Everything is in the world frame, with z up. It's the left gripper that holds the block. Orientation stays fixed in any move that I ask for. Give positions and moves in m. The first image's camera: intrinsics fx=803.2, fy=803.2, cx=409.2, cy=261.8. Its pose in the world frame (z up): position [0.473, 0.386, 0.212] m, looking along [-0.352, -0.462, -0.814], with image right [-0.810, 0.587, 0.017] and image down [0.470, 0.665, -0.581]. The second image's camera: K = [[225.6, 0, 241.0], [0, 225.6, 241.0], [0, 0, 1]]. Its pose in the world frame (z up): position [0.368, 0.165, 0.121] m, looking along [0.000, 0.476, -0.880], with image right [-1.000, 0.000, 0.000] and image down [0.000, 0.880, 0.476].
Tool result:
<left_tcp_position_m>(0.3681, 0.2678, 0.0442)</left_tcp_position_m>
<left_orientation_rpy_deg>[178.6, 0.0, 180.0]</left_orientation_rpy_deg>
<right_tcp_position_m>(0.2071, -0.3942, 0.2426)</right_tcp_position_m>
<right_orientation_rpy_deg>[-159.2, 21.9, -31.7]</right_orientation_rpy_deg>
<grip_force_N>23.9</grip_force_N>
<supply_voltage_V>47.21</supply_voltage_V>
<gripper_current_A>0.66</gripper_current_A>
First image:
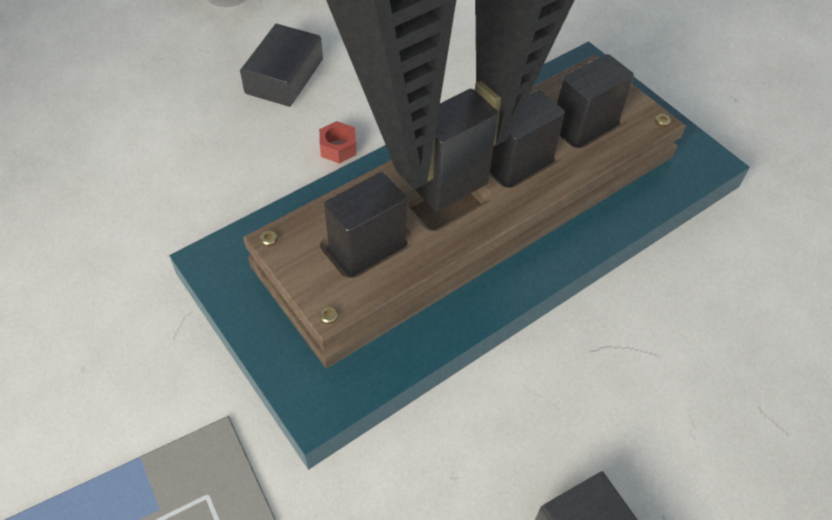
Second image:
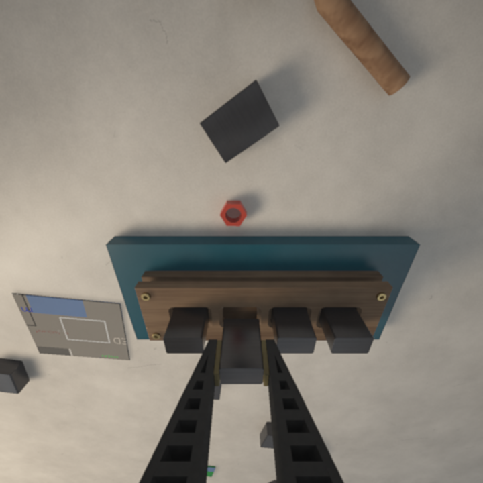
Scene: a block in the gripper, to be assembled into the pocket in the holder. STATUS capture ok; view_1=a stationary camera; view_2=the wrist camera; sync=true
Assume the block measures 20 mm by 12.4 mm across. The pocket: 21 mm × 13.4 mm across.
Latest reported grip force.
23.9 N
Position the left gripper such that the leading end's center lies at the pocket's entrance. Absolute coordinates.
(0.3689, 0.2674, 0.0384)
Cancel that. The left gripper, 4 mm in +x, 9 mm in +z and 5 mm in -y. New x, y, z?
(0.3721, 0.2628, 0.0532)
